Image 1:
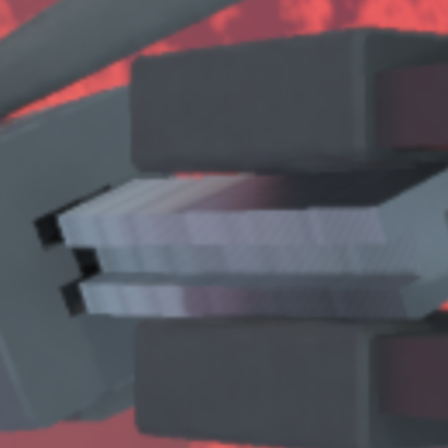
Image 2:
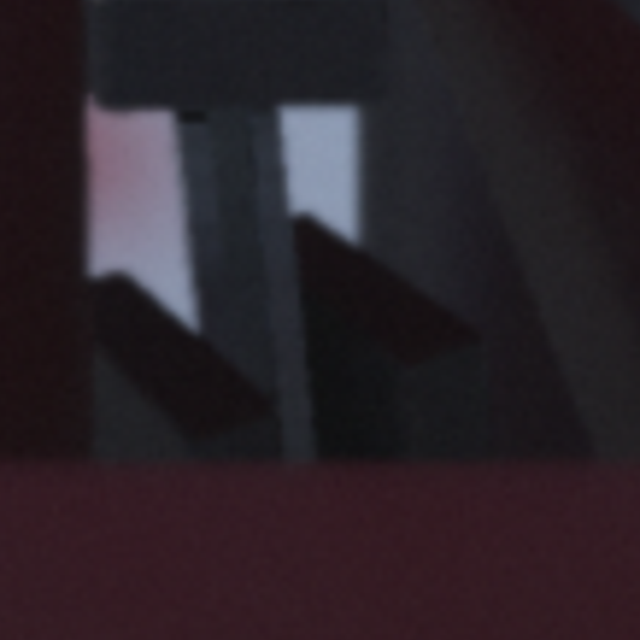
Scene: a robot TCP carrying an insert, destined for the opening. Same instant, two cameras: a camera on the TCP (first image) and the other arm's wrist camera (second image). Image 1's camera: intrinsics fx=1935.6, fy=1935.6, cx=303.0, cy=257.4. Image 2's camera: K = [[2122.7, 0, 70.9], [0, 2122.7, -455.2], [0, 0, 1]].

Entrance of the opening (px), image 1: (90, 250)
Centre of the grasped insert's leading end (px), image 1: (112, 246)
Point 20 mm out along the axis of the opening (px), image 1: (257, 217)
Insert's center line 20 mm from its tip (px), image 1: (285, 244)
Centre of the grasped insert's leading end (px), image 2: (222, 98)
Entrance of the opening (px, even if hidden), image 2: (222, 63)
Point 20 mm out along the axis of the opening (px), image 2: (222, 311)
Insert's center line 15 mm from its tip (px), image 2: (241, 279)
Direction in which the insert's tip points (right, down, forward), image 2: [-0.11, -0.99, -0.13]
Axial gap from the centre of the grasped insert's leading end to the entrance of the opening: 2.8 mm
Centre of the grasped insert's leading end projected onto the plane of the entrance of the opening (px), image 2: (222, 63)
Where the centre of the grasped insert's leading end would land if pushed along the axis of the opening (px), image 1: (91, 250)

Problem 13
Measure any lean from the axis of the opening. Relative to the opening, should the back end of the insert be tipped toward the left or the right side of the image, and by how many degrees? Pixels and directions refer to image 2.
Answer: Toward the left side, 6 degrees

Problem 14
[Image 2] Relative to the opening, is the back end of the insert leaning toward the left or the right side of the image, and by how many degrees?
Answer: Toward the right side, 6 degrees

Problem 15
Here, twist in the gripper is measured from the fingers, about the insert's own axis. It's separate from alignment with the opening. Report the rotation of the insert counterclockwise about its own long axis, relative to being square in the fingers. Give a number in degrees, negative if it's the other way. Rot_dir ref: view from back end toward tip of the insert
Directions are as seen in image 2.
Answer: 21

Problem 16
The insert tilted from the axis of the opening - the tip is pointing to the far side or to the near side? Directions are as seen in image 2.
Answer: Near side

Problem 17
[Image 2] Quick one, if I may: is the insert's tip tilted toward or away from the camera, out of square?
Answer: Toward
